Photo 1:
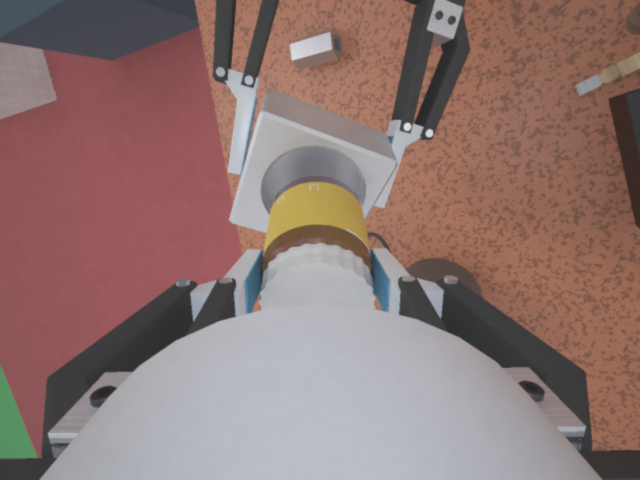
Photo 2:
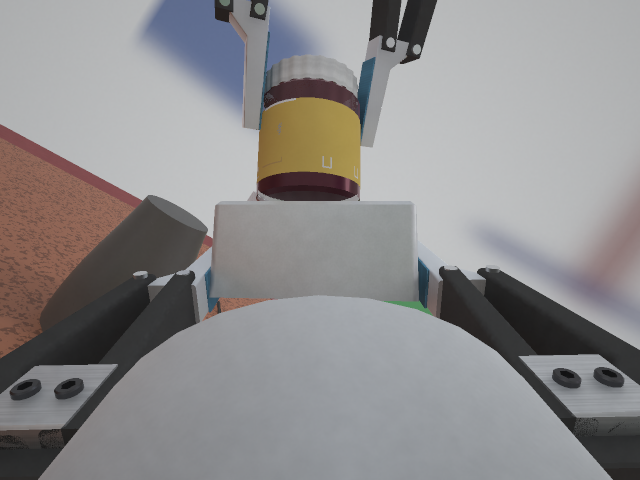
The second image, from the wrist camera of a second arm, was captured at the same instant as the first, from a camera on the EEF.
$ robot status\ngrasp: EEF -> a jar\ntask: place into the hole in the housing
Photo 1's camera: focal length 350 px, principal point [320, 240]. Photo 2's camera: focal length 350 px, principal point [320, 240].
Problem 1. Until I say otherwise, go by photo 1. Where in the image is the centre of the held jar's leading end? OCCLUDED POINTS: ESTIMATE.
[316, 214]

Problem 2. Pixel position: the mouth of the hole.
[313, 194]

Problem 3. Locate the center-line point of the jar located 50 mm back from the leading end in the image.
[317, 277]

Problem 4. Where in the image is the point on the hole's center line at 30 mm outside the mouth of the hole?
[313, 226]

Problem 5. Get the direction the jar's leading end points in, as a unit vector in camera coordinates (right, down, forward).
[-0.01, -0.65, 0.76]

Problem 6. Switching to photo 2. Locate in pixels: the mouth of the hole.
[315, 220]

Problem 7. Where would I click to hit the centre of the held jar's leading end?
[308, 205]

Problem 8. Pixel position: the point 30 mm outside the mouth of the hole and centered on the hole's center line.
[316, 161]

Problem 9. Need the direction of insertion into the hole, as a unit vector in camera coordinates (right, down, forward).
[-0.02, 0.99, -0.16]

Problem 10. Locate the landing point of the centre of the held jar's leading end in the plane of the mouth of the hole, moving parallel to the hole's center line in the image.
[307, 222]

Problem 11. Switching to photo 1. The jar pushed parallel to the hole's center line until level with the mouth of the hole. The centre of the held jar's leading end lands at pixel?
[316, 205]

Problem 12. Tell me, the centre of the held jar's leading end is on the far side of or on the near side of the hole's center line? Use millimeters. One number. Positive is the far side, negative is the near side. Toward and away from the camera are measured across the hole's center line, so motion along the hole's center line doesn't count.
7.5

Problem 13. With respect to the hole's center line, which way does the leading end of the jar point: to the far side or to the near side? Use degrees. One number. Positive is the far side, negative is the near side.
0

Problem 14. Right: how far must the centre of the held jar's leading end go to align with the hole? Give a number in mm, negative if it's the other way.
-1.8
